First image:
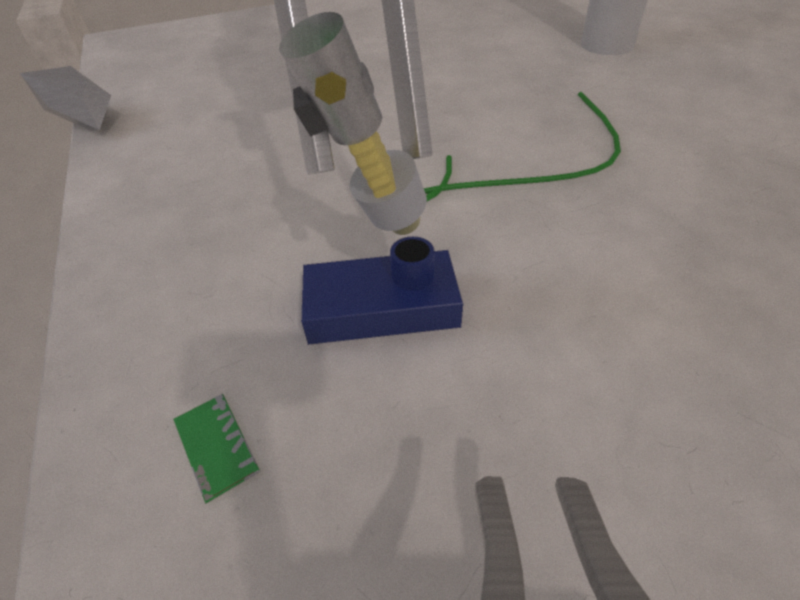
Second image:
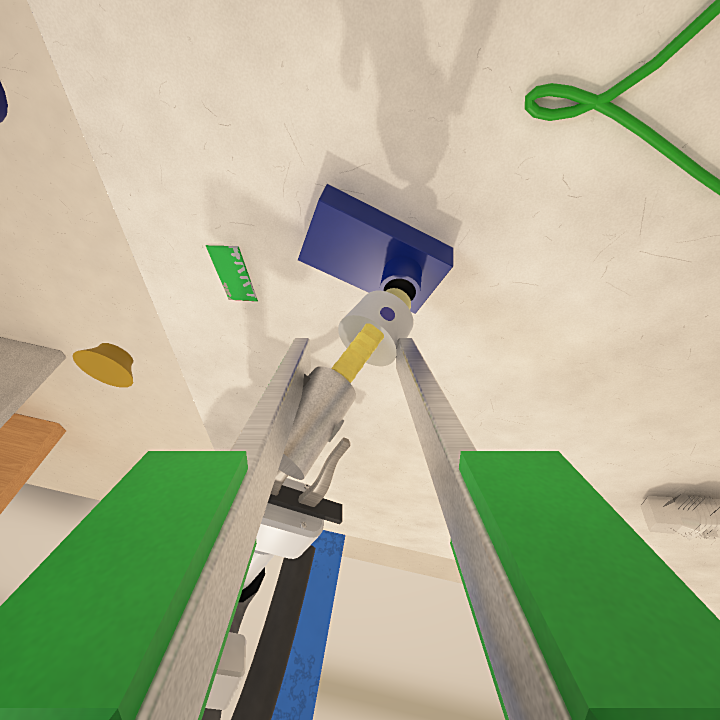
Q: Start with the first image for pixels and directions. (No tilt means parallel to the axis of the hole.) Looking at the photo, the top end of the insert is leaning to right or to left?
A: left

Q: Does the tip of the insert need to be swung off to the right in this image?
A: No.

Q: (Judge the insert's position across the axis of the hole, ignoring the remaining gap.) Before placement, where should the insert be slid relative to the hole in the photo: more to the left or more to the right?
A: It should be slid more to the right.

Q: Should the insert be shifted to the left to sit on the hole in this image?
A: No

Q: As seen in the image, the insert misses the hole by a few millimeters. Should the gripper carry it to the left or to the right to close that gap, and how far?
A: To the right, 2 mm

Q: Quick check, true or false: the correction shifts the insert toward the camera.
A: True

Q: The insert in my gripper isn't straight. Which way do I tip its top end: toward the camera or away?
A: Away from the camera.
